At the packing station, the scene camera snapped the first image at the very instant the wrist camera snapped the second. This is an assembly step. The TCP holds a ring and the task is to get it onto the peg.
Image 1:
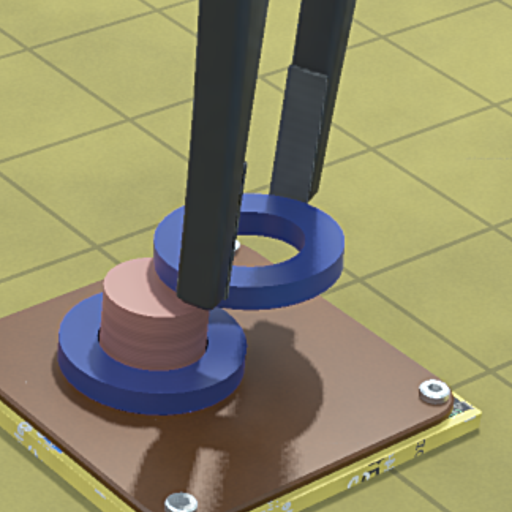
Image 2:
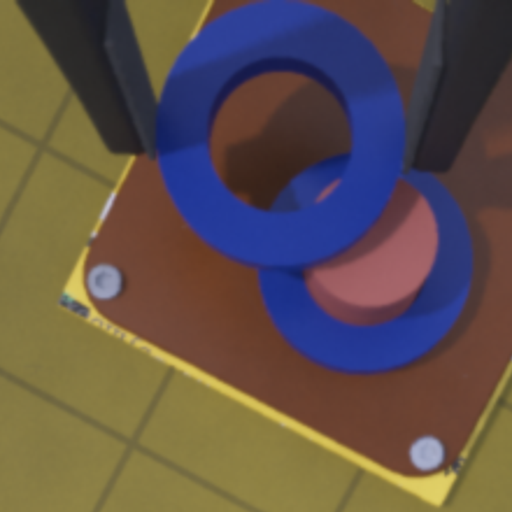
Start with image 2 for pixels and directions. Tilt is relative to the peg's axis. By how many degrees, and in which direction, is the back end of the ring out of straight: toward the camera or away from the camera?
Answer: 5°, toward the camera
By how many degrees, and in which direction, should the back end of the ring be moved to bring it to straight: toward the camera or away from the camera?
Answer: 5°, away from the camera
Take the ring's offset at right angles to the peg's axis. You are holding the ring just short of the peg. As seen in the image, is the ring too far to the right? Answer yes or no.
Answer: No
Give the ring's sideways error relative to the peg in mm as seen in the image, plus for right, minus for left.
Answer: -14.6 mm
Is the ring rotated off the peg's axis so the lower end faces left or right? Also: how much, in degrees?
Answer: 0°
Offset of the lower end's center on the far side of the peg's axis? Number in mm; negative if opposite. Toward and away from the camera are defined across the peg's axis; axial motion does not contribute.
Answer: 11.5
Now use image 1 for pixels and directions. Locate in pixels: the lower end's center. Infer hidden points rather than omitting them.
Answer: (248, 262)
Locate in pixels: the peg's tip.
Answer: (157, 286)
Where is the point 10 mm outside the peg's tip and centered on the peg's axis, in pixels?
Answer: (161, 241)
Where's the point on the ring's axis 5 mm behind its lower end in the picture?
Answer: (249, 239)
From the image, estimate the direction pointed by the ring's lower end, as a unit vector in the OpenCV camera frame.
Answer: [0.02, 0.81, 0.58]
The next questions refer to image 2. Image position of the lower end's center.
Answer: (281, 147)
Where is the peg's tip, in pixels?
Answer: (370, 239)
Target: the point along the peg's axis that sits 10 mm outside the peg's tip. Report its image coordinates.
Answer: (377, 216)
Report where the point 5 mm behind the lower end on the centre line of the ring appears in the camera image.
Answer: (280, 136)
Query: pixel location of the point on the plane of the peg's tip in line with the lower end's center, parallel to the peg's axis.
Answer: (281, 152)
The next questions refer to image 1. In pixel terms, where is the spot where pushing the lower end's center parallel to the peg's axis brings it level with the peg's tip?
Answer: (247, 270)
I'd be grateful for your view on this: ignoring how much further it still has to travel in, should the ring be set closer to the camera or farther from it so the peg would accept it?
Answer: closer
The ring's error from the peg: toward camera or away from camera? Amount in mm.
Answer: Away from camera, 8.7 mm.
